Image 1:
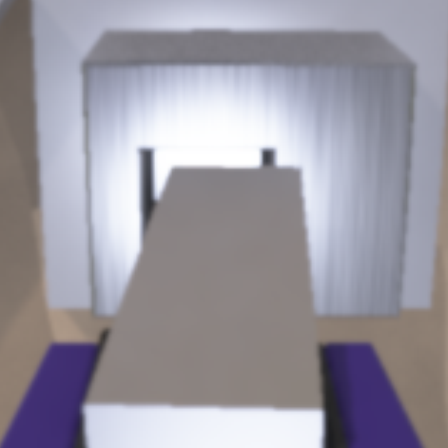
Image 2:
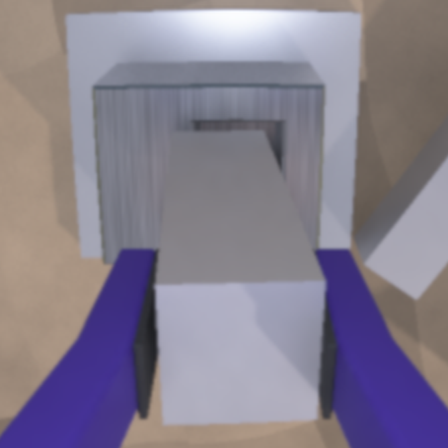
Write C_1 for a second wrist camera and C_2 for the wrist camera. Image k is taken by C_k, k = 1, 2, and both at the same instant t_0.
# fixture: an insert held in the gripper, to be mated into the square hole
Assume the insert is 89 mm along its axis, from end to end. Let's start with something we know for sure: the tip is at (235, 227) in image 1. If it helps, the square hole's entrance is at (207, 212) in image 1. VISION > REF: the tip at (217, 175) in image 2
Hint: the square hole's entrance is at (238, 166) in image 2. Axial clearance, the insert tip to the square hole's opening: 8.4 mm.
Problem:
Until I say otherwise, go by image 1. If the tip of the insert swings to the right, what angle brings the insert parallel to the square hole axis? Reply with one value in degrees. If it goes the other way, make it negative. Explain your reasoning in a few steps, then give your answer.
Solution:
Tip at (235, 227)
50 mm back along its center line: (222, 344)
If it were straight, that would be at (243, 344)
The difference has a component of 21.4 px to the left
At about 7.35 px/mm, that's 21.4 / 7.35 = 2.9 mm
Its back end leans asin(2.9 / 50) = 3° that way, so its tip points to the right
Final answer: -3
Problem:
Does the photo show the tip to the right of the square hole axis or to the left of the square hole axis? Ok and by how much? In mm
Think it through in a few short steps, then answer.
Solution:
Tip at (235, 227), square hole at (207, 212)
Gap along the axis ≈ 8.4 mm
Pushed straight in, it lands at (234, 212)
Its miss has a component of 27.5 px to the right
Scale that way ≈ 5.31 px/mm
Offset = 27.5 / 5.31 = 5.2 mm
Final answer: right, 5.2 mm
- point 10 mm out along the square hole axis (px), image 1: (206, 229)
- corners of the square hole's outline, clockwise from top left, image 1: (143, 151), (270, 151), (268, 270), (145, 270)
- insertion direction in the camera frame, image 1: [0.00, -0.42, 0.91]
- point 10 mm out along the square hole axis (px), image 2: (238, 177)
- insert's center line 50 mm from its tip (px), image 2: (227, 250)
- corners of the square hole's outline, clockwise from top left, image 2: (192, 123), (283, 123), (281, 208), (194, 208)
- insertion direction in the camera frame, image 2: [0.00, -0.38, 0.93]
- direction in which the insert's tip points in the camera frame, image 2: [-0.06, -0.38, 0.93]
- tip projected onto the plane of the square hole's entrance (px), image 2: (218, 166)
